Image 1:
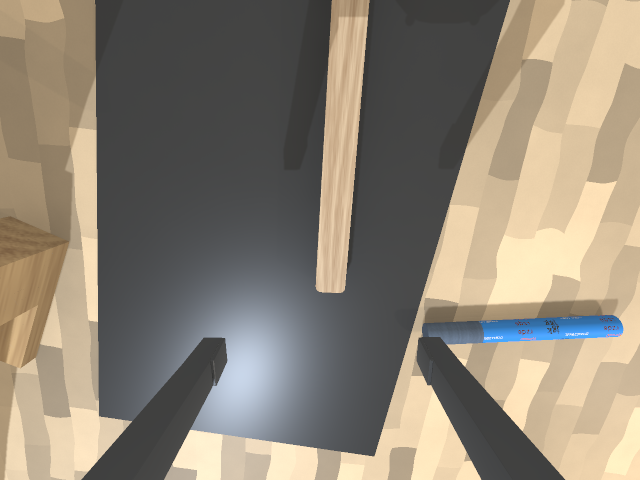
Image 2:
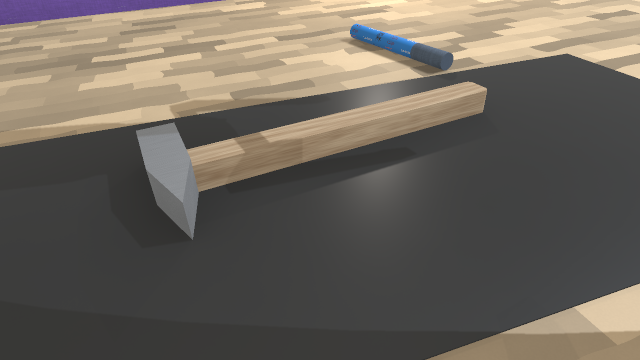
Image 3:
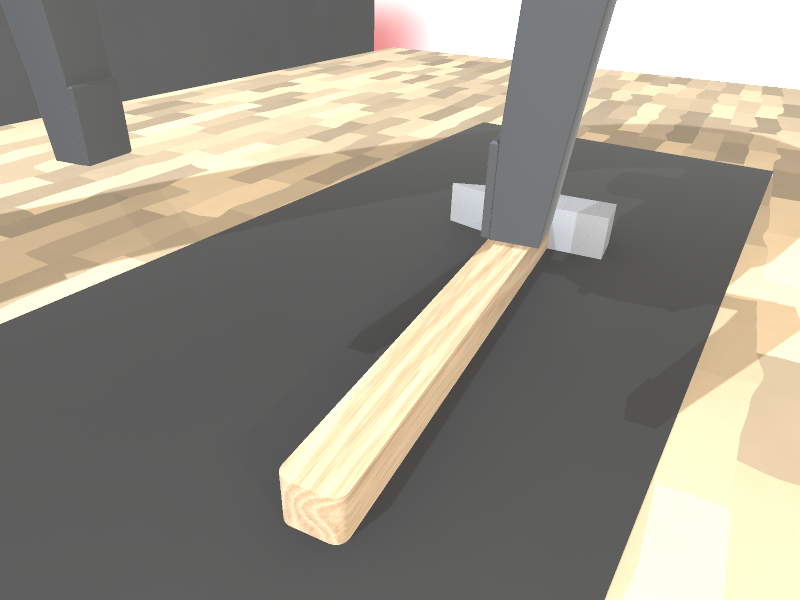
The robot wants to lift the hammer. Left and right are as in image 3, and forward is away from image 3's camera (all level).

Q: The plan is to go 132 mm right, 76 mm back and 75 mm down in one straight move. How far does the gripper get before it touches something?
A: All the way
